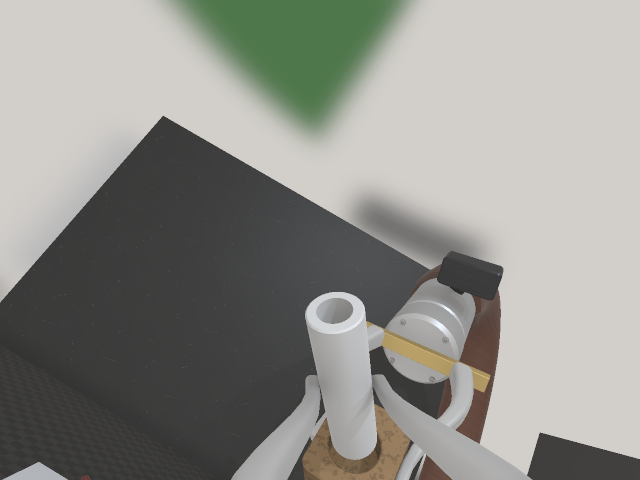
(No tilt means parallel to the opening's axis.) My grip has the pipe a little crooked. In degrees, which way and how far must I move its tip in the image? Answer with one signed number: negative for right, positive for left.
7.5°
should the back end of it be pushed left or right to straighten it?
right
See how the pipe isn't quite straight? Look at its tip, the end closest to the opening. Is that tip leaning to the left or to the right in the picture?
Right
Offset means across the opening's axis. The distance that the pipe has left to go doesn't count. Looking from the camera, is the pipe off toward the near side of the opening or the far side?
Near side
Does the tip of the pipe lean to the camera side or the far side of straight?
It leans to the camera side, by 4.9°.
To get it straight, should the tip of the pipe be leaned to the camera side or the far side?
Lean it 4.9° to the far side.
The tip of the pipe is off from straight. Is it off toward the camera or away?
toward
